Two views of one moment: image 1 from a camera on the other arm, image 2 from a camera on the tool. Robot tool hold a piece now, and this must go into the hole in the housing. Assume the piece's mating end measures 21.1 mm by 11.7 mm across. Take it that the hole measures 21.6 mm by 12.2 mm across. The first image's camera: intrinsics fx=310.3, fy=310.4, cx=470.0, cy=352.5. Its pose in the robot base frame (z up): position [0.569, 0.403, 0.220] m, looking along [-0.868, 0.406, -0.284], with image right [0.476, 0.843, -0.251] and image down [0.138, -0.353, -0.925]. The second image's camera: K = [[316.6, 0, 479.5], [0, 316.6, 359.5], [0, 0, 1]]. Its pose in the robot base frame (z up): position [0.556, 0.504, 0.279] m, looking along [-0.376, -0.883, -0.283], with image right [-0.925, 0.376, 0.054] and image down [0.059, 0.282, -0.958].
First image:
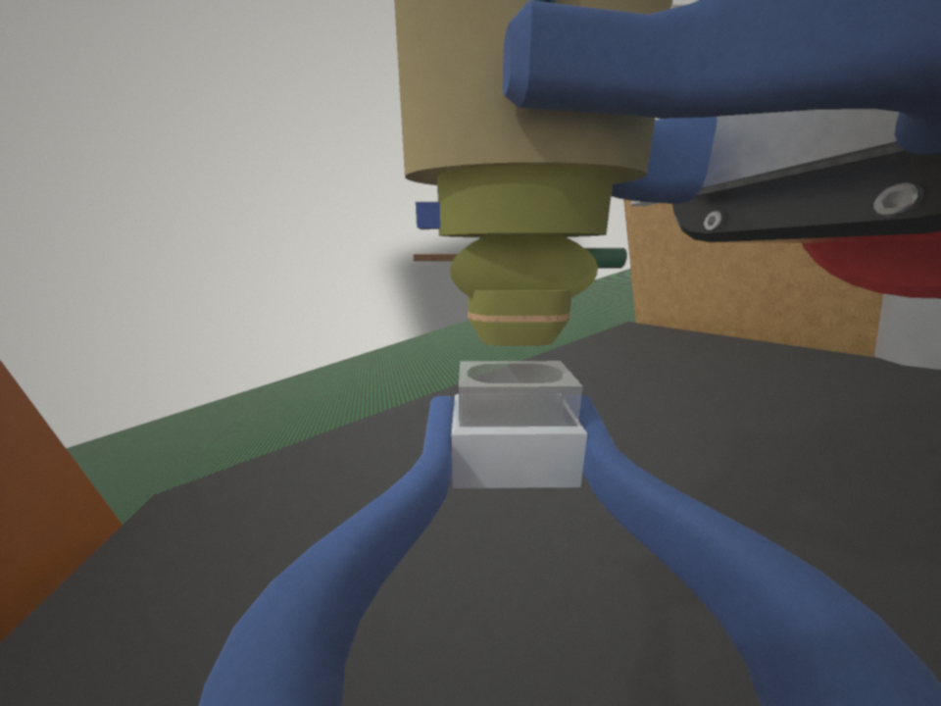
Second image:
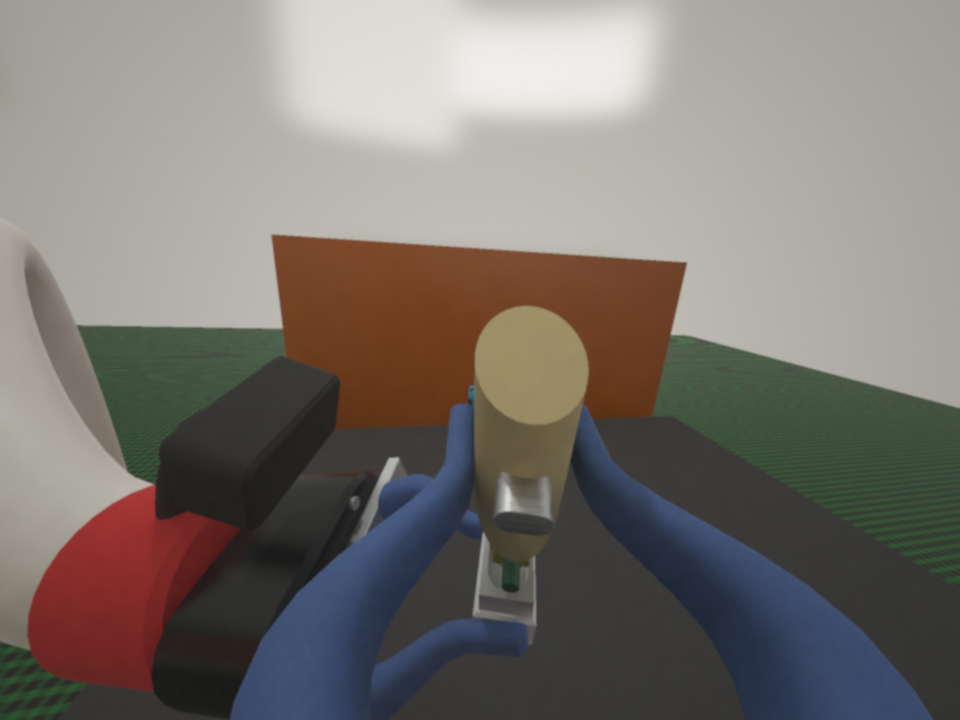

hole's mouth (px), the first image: [515, 372]
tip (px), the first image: [517, 340]
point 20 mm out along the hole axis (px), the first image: [519, 280]
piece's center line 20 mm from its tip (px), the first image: [521, 242]
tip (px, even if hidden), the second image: [509, 540]
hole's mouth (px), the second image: [508, 553]
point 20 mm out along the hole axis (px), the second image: [512, 513]
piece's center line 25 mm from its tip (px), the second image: [515, 484]
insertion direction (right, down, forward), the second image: [-0.01, 0.86, 0.51]
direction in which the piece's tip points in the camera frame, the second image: [-0.01, 0.86, 0.51]
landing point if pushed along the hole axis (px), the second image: [508, 553]
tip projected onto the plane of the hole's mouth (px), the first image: [515, 372]
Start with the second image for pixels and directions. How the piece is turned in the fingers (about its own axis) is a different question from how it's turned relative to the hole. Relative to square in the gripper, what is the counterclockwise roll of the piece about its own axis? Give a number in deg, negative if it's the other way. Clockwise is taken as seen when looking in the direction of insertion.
-8
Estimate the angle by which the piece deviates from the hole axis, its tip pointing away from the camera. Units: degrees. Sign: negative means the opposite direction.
0
